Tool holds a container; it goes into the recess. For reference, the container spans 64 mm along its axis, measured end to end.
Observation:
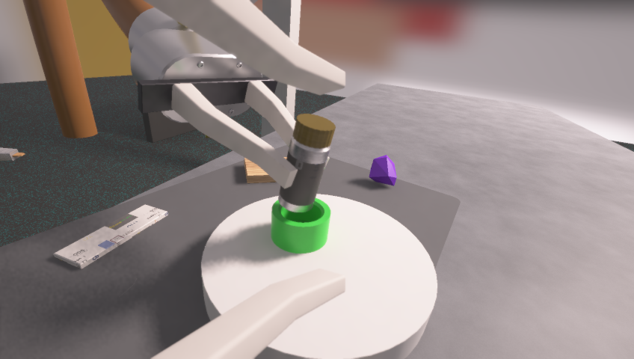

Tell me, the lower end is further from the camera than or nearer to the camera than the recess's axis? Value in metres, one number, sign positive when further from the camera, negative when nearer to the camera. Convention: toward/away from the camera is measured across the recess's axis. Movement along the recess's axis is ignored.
-0.0005
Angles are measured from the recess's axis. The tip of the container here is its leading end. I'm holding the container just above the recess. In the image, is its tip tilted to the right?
No
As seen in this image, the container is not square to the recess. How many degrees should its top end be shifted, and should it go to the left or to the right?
8.5 degrees, to the left
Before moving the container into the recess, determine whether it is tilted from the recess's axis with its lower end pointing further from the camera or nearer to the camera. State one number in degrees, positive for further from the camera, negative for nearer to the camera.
6.3
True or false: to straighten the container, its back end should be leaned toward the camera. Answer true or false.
false
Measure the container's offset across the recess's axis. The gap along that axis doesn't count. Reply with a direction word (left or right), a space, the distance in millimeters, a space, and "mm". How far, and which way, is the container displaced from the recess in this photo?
left 4.9 mm
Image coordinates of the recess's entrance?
[301, 209]
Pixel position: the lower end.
[295, 202]
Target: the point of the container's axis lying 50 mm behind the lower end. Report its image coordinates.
[311, 142]
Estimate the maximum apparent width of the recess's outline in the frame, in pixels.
41 px
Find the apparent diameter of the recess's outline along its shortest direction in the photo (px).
22 px
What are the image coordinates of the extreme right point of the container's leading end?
[310, 205]
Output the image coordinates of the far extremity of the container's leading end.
[296, 194]
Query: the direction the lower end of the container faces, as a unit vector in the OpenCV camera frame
[-0.24, 0.82, 0.52]
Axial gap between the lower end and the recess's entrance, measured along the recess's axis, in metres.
0.0055 m
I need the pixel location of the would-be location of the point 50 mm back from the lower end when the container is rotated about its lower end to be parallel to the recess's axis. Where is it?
[299, 137]
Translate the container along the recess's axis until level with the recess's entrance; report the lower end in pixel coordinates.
[294, 209]
